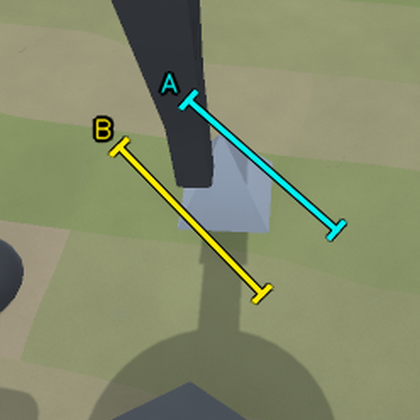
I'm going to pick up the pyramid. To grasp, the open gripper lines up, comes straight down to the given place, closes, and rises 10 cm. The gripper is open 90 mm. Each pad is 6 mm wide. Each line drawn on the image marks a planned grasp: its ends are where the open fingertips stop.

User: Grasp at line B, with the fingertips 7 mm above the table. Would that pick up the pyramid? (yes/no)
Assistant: no
